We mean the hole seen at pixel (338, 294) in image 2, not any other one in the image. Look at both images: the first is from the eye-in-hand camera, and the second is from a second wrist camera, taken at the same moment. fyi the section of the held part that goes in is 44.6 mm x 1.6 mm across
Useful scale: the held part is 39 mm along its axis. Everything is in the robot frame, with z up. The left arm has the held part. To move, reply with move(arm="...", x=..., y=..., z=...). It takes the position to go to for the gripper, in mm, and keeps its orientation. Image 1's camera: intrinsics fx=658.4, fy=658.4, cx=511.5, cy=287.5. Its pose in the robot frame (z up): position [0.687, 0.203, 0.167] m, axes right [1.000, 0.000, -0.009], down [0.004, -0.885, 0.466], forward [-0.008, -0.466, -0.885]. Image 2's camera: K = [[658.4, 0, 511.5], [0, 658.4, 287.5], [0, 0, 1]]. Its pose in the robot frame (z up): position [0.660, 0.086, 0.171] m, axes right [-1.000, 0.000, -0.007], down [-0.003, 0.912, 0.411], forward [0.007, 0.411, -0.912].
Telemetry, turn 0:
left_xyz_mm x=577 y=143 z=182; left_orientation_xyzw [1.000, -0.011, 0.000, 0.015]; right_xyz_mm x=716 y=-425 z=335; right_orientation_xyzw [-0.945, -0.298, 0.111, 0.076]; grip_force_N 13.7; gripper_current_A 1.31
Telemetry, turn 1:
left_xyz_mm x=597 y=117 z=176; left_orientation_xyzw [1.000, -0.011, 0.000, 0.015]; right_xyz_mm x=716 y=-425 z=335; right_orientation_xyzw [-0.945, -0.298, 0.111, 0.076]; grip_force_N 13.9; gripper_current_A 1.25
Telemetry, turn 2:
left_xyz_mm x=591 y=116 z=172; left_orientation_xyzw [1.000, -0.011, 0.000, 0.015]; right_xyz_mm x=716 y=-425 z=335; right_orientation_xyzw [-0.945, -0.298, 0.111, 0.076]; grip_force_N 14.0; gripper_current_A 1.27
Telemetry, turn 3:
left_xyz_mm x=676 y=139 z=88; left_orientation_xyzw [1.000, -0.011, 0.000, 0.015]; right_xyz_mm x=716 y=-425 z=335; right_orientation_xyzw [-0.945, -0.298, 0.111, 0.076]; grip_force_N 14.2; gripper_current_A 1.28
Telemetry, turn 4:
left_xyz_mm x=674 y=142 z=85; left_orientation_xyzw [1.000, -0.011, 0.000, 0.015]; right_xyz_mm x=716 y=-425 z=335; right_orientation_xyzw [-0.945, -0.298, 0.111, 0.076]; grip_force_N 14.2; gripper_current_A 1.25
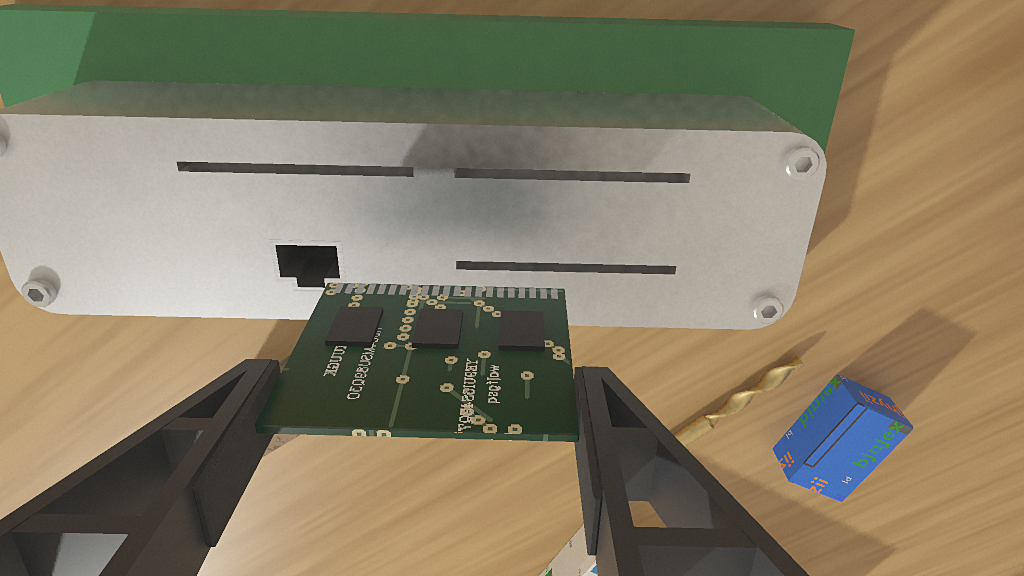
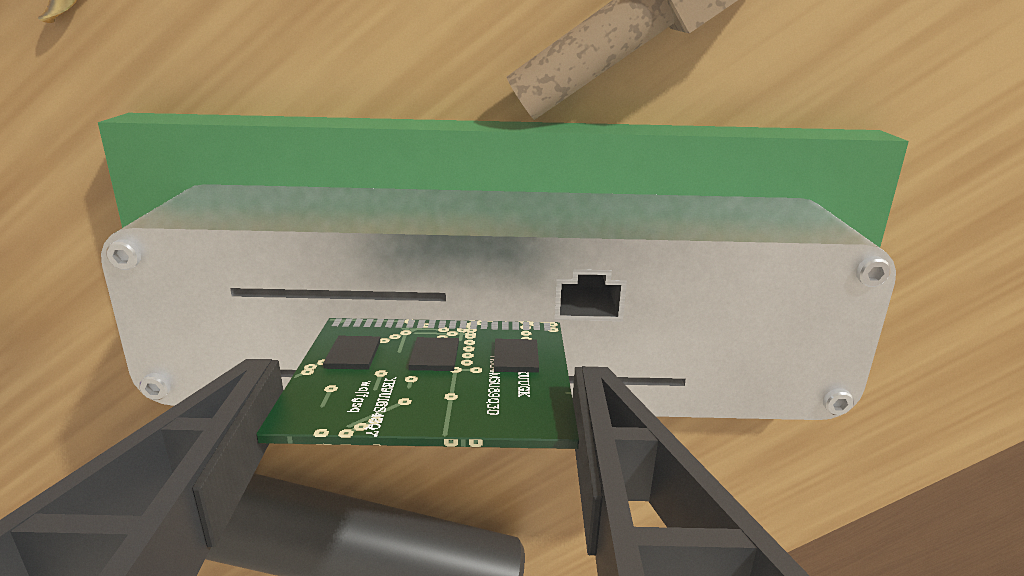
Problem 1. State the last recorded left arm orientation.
[1.000, -0.011, 0.000, 0.015]
